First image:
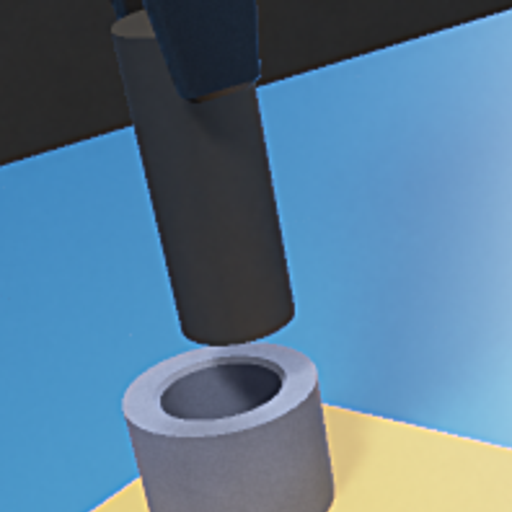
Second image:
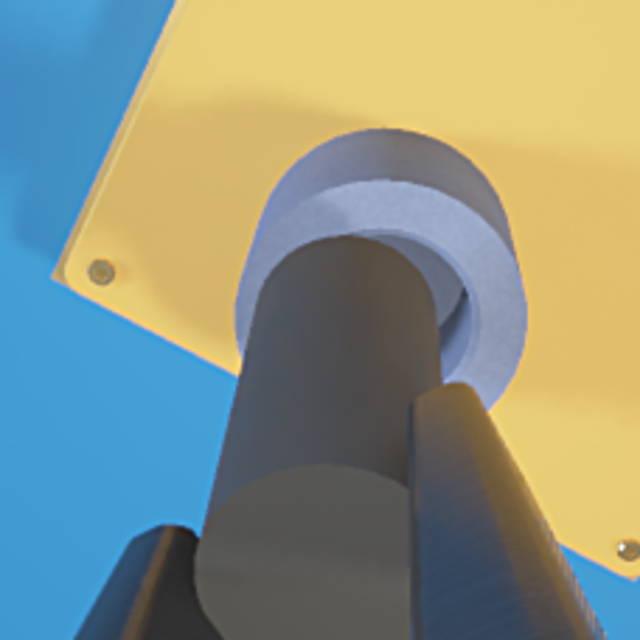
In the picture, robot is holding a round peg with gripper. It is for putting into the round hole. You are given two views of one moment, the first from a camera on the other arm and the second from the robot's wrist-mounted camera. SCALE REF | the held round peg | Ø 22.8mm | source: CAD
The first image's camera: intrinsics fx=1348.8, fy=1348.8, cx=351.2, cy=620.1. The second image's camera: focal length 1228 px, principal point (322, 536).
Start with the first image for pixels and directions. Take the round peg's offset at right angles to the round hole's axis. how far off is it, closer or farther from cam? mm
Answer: farther, 3 mm
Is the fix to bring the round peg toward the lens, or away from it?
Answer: Toward the lens, 3 mm.
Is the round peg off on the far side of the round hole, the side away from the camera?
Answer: Yes
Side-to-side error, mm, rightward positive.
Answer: 6 mm
